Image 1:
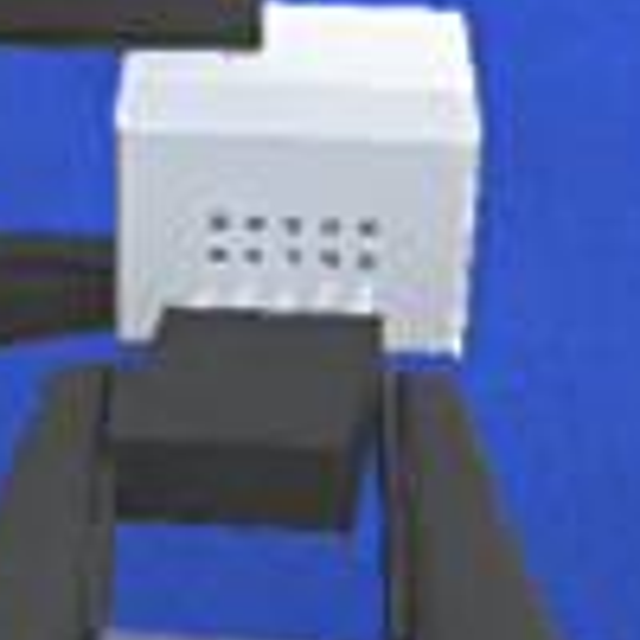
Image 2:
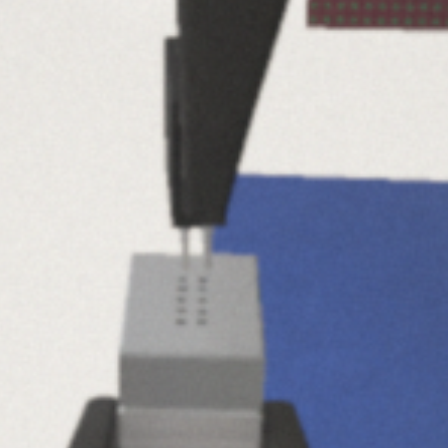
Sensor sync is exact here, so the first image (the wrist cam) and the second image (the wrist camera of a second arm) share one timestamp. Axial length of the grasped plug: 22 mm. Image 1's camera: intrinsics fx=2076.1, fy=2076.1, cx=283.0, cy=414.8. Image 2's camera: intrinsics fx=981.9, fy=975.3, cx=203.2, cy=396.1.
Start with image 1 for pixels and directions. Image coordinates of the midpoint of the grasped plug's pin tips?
(293, 299)
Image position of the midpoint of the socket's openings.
(292, 243)
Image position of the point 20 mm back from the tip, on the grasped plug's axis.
(236, 462)
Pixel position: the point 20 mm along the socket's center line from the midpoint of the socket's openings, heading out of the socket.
(290, 395)
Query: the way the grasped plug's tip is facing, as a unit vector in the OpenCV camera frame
[0.17, -0.51, 0.84]
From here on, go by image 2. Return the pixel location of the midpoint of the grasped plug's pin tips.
(193, 241)
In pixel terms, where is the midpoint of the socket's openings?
(192, 299)
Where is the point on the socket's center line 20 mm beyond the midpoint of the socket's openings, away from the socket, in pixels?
(196, 146)
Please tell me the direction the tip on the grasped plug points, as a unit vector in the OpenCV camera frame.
[-0.02, 0.70, 0.72]
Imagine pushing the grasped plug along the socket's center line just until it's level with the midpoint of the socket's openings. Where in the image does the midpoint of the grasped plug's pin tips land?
(192, 299)
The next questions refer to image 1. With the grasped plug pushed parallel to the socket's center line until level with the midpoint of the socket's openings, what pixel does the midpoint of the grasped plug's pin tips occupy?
(293, 242)
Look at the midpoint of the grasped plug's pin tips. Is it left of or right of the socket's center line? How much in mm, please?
right, 0.1 mm
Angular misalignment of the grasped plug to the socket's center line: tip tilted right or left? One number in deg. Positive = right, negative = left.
9
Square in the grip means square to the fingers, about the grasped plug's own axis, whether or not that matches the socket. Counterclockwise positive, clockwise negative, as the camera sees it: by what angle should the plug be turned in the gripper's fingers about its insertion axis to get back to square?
-5°
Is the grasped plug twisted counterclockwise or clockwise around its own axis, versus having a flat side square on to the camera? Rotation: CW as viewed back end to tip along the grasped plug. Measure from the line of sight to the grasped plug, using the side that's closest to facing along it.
counterclockwise
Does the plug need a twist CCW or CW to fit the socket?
It needs a 5° twist CW.
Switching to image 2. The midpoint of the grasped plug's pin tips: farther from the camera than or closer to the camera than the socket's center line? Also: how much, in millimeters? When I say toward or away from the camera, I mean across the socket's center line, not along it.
farther, 0.1 mm
